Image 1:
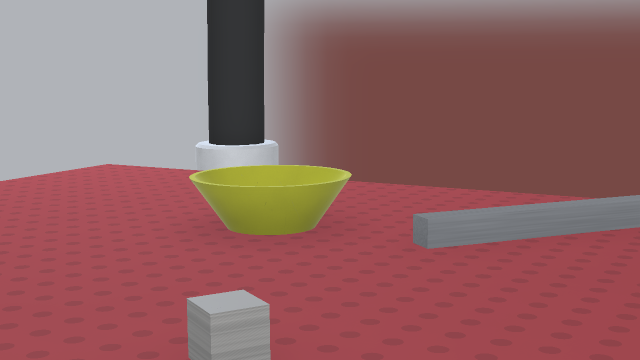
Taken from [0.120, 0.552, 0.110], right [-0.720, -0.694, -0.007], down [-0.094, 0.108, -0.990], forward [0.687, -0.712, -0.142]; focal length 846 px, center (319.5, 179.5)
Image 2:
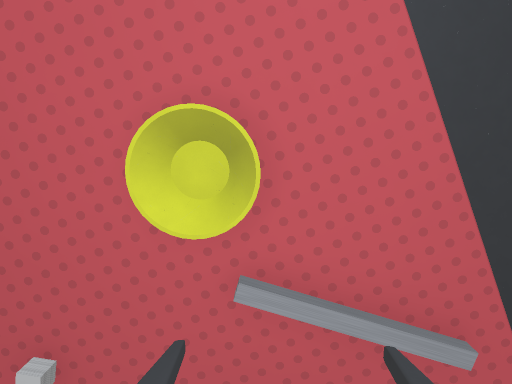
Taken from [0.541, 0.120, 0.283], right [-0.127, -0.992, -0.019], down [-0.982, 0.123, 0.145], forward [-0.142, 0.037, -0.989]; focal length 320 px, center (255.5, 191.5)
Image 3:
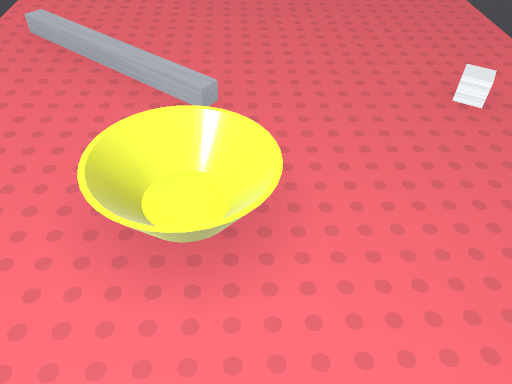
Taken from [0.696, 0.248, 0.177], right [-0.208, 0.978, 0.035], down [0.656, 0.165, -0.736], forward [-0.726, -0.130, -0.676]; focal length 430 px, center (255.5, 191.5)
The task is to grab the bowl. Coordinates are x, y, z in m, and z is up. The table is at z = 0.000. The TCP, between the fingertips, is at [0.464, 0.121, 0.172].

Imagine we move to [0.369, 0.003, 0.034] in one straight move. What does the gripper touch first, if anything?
Nothing
